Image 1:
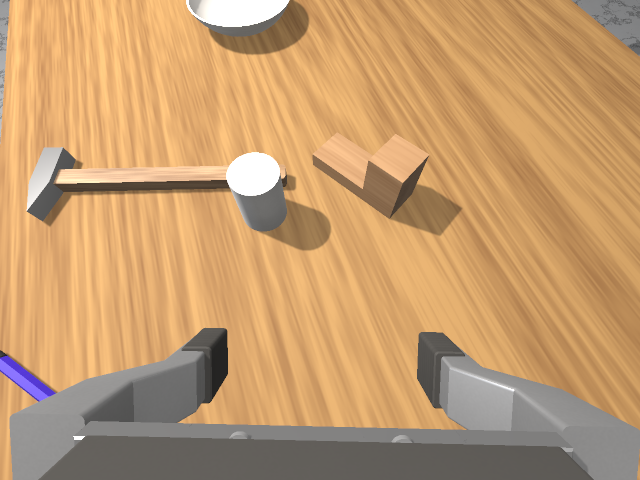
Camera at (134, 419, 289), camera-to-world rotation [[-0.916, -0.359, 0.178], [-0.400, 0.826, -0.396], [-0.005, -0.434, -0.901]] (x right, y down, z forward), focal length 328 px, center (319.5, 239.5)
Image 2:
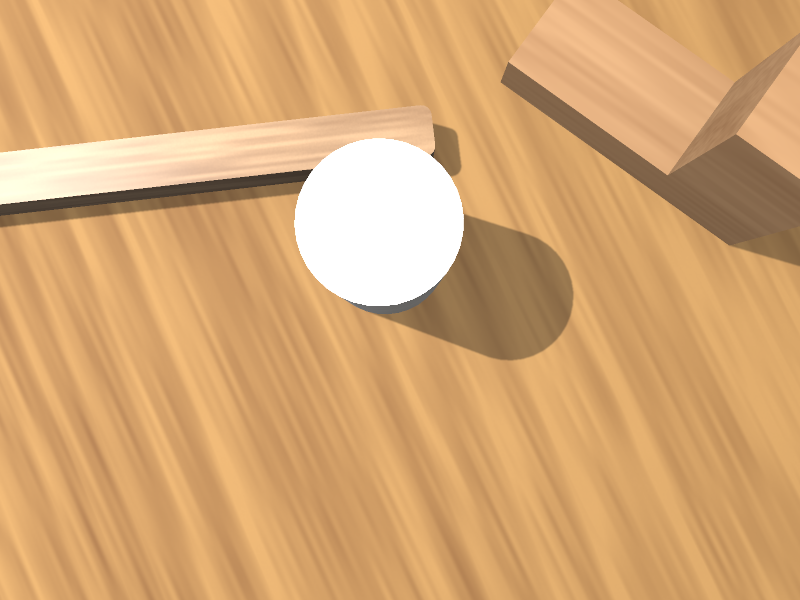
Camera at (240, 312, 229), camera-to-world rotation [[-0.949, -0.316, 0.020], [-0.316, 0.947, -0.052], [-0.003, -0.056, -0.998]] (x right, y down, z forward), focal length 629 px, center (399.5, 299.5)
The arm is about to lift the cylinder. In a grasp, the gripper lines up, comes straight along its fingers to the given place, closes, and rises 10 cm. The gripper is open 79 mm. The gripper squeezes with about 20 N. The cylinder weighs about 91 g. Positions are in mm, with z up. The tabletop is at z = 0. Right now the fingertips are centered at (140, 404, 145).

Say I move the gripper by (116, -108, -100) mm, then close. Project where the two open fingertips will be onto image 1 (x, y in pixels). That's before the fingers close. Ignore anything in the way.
(206, 193) and (295, 195)

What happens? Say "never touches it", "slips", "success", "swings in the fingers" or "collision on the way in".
success
